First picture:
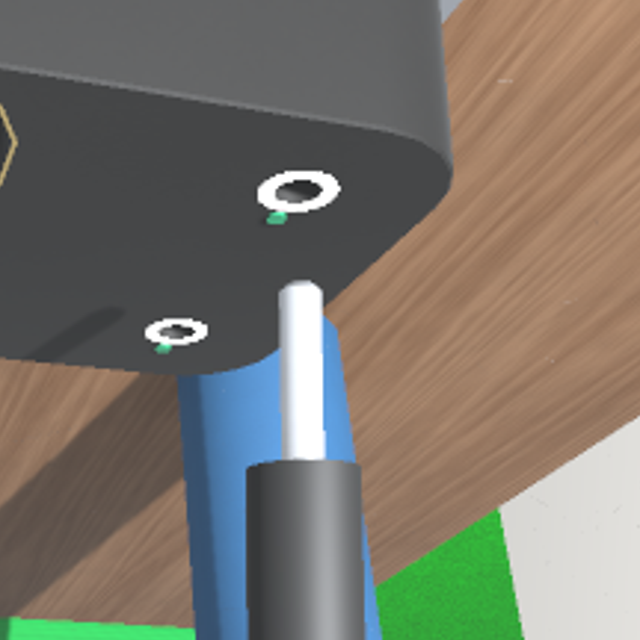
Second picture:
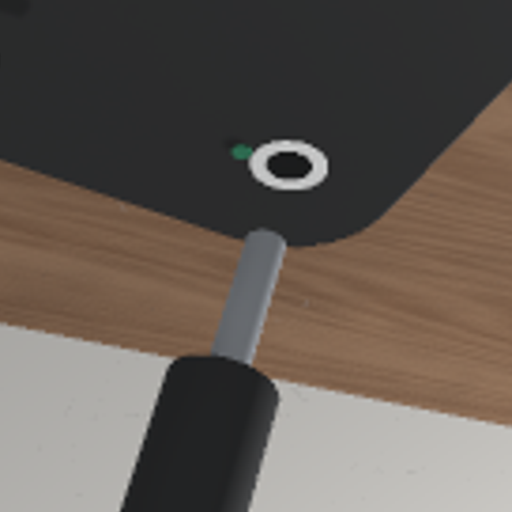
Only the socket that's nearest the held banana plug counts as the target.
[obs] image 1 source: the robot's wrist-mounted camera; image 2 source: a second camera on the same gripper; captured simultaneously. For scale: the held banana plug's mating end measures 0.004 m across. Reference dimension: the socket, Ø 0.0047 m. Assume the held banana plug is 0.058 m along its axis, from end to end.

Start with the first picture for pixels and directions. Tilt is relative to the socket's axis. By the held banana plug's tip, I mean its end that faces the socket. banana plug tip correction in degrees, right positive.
-2
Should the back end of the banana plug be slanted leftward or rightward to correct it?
It should be slanted rightward.
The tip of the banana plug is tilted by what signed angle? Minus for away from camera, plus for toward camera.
+6°
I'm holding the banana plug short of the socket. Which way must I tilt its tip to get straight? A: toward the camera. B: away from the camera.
B
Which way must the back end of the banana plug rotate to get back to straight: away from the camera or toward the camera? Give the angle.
Toward the camera, 6°
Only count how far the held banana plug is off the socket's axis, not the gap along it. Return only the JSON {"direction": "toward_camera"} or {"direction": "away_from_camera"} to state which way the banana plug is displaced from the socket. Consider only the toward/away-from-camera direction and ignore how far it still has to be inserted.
{"direction": "away_from_camera"}
